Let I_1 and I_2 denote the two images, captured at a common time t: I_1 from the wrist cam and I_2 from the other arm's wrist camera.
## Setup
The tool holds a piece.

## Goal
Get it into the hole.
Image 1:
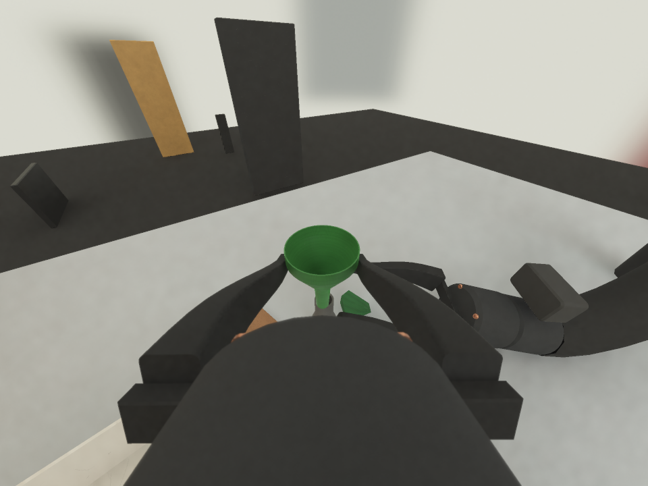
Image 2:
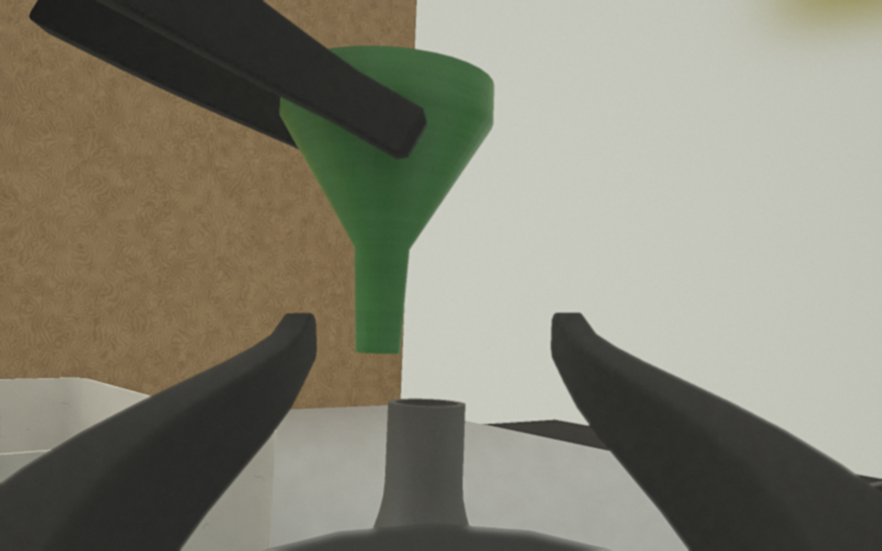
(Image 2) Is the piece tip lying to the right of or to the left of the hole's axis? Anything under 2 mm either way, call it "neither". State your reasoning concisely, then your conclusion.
Tip at x=377, y=352, hole at x=426, y=402
Gap along the axis ≈ 11.9 mm
Pushed straight in, it lands at x=375, y=400
Its miss has a component of 51.2 px to the left
Scale that way ≈ 3.98 px/mm
Offset = 51.2 / 3.98 = 12.9 mm
=> Left
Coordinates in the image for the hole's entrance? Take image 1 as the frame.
x=324, y=299
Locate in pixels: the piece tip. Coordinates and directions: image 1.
x=322, y=303
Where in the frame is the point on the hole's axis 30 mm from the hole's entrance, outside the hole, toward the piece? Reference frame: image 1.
x=324, y=279
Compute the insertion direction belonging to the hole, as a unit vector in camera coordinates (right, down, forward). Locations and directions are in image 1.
[0.00, 0.76, 0.64]
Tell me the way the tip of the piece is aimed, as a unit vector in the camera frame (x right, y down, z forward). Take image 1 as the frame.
[0.00, 0.76, 0.64]
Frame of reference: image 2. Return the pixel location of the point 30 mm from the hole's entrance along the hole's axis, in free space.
x=431, y=283
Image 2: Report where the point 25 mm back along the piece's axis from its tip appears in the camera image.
x=381, y=254
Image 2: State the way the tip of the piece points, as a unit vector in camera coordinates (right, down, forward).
[-0.04, 1.00, -0.07]
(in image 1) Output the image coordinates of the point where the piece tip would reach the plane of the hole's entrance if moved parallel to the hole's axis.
x=322, y=310
